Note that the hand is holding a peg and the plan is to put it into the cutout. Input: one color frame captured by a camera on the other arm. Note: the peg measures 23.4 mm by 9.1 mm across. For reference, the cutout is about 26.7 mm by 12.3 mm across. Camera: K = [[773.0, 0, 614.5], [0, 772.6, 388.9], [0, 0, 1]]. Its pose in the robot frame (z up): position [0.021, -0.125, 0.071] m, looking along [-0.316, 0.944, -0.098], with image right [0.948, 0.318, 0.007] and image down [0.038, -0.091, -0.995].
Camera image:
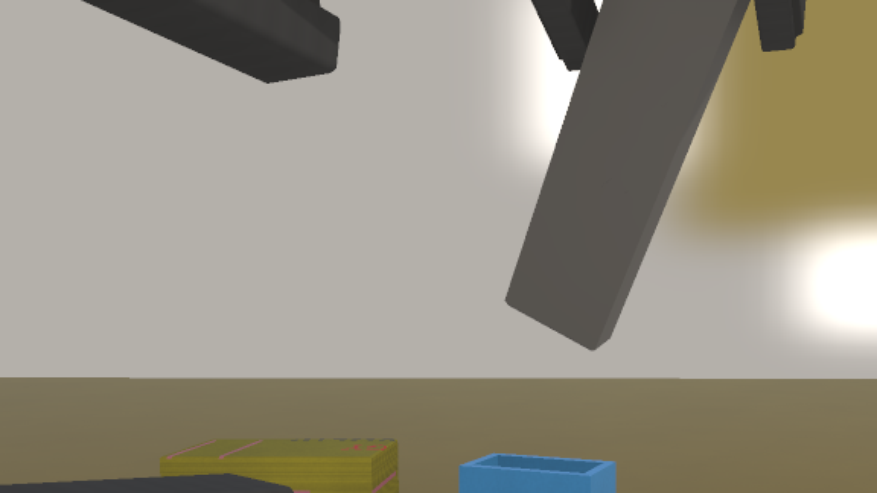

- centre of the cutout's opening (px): (538, 463)
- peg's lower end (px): (556, 323)
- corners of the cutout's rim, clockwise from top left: (472, 464), (497, 455), (603, 462), (584, 473)
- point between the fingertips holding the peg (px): (679, 38)
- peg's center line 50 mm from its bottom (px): (637, 105)
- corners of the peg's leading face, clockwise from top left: (509, 306), (524, 298), (602, 341), (590, 350)
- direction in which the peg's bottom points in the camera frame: [-0.35, 0.81, 0.48]
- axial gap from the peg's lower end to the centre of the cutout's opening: 31.4 mm
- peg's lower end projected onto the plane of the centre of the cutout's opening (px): (556, 461)
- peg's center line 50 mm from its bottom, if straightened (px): (556, 94)
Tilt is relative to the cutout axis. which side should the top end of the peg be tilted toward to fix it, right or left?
left
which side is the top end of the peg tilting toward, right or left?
right
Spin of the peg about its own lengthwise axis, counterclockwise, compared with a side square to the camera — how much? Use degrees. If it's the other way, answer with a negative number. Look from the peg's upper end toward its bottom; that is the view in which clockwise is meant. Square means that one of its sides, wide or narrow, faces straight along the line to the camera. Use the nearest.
-18.1
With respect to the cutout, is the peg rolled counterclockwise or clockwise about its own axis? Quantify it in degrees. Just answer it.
0.0 degrees
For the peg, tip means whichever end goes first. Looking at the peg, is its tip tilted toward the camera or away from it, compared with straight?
away
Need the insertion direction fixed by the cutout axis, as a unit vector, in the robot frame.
[0.00, 0.00, -1.00]
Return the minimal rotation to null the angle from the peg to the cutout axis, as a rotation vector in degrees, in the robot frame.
[-16, -27, 0]
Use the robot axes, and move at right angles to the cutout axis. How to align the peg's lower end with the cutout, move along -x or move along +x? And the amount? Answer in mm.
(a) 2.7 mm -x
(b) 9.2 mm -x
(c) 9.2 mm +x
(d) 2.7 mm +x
a
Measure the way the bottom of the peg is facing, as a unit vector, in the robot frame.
[-0.45, 0.27, -0.85]
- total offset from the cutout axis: 4.8 mm
